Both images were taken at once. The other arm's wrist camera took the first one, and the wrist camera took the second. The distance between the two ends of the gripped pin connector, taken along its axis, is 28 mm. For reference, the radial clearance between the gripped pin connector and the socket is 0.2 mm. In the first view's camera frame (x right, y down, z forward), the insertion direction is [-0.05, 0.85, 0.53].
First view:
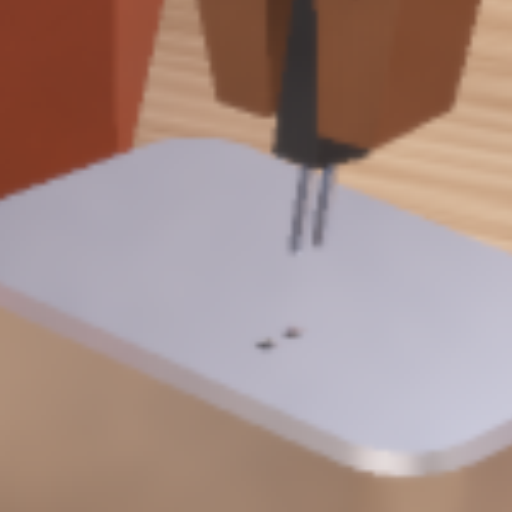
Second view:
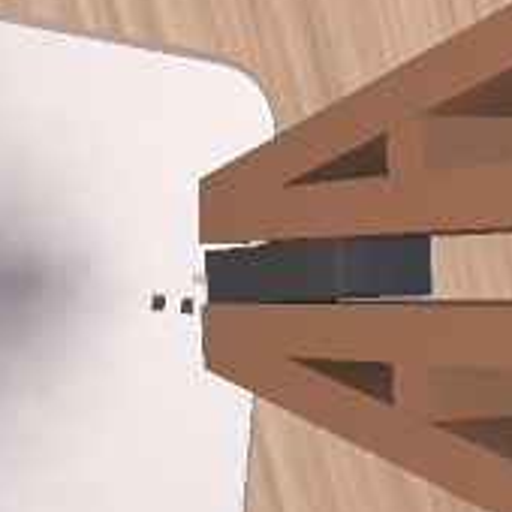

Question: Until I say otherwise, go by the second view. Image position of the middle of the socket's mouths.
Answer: (174, 304)

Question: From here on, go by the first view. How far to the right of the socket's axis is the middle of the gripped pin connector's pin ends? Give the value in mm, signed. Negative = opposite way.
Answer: 2

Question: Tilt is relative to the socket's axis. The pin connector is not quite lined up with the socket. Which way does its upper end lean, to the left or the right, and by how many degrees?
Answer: To the right, 7°

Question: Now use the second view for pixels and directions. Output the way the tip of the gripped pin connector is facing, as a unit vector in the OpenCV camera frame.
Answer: [-0.35, 0.04, 0.94]

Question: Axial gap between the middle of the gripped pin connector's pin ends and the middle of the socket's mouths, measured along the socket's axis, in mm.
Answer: 7 mm

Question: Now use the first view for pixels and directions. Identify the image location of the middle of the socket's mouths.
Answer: (278, 337)

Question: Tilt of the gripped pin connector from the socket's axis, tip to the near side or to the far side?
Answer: Near side

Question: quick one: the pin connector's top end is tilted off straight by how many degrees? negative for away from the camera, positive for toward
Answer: -8°

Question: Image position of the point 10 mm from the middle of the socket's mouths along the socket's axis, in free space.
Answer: (280, 197)

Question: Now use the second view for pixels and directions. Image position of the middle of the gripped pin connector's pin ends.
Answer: (214, 278)

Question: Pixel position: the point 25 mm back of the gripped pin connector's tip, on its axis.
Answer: (364, 267)

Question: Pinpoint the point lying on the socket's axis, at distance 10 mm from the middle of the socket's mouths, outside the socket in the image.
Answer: (246, 304)

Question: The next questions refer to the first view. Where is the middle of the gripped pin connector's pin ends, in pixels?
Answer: (307, 249)

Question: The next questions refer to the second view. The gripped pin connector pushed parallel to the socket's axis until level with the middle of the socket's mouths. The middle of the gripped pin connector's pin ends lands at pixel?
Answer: (168, 279)

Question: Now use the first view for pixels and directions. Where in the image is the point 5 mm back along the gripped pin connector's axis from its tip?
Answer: (318, 174)

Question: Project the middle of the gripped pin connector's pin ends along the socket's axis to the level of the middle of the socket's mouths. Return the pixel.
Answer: (306, 343)
